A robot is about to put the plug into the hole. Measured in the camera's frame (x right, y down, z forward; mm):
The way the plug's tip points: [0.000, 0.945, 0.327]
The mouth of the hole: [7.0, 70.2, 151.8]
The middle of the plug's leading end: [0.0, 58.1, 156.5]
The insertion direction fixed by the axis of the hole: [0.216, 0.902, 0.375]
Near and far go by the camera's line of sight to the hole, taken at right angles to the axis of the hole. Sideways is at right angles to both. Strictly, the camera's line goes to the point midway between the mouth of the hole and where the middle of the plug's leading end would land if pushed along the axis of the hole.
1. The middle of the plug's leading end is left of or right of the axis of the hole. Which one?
Left
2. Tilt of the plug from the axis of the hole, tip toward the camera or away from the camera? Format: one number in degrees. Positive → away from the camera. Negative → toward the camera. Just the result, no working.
-1
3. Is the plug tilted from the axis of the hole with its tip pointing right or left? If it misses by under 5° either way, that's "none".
Left
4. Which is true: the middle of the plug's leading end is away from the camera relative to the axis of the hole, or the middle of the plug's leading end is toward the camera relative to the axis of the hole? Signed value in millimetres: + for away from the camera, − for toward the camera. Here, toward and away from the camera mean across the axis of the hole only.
9.8
